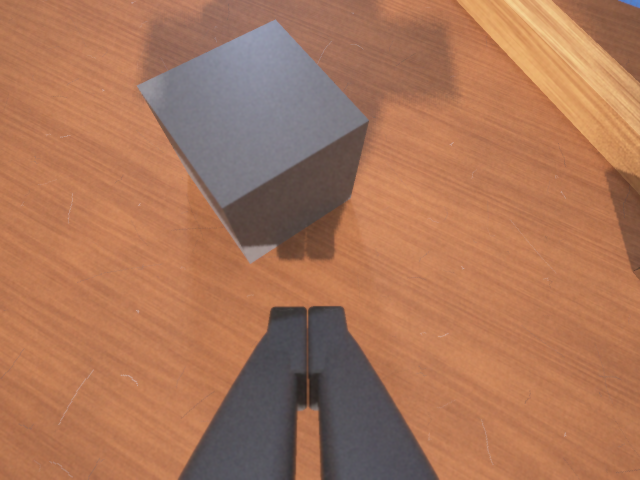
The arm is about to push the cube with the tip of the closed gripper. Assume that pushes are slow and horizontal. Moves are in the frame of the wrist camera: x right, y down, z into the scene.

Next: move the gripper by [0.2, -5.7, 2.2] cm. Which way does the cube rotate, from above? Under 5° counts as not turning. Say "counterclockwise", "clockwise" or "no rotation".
counterclockwise

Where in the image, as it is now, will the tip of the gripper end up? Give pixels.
[317, 135]

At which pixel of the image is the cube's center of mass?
[261, 151]

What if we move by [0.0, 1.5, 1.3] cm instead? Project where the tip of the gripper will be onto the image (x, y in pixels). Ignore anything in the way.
[310, 362]

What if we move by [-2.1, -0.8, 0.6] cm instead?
[235, 290]
